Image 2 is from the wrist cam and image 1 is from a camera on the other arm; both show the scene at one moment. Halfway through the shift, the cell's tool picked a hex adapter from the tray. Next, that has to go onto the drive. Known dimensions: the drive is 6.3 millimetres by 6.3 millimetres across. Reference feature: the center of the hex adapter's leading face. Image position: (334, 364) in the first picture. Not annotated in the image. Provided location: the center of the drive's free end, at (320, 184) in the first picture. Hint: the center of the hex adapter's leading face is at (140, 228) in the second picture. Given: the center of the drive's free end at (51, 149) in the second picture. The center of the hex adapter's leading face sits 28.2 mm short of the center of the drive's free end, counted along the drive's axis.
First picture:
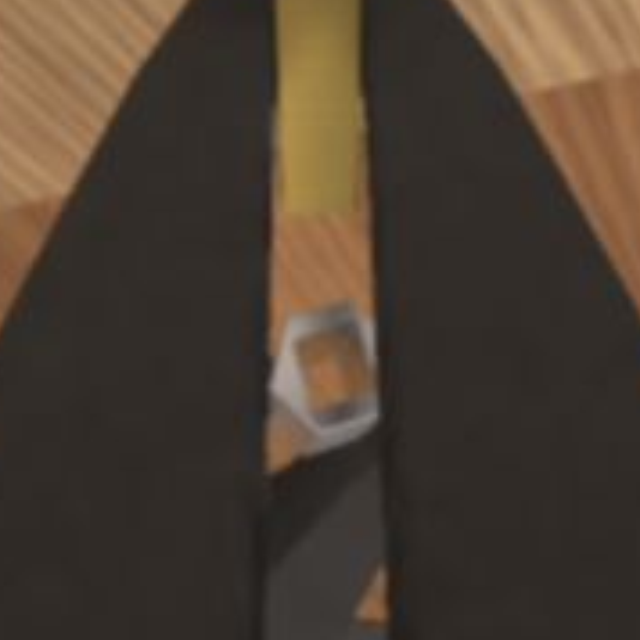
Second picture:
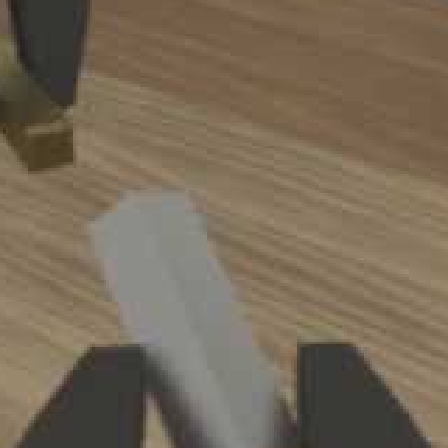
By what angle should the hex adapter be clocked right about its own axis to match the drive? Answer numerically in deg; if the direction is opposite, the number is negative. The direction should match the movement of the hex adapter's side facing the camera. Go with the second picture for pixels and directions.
-17
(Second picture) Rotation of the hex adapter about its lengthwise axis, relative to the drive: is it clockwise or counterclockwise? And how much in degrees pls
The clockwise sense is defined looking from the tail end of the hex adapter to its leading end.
Clockwise, 17°
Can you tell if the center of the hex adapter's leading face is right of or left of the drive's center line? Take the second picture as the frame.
Right
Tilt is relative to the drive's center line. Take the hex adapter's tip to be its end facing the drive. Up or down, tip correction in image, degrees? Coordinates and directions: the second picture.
Down 19°
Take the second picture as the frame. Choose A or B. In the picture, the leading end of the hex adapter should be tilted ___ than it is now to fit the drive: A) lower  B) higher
A
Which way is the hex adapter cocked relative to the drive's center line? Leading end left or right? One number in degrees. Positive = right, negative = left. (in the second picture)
3
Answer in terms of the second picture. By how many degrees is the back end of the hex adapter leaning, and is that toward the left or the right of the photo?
3°, toward the left.
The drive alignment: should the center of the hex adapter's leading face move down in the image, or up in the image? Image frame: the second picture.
Down
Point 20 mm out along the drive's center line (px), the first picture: (321, 298)
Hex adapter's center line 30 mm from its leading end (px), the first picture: (317, 394)
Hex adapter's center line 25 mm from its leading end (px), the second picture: (221, 414)
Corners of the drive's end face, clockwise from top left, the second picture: (29, 134), (69, 126), (73, 164), (33, 172)
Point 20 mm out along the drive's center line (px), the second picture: (106, 218)
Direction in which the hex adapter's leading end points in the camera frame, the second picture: [-0.36, -0.73, 0.58]
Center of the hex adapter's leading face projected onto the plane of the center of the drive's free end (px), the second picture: (58, 128)
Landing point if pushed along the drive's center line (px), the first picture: (334, 213)
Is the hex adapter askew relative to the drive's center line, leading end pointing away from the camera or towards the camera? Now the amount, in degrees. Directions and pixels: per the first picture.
Towards, 19°
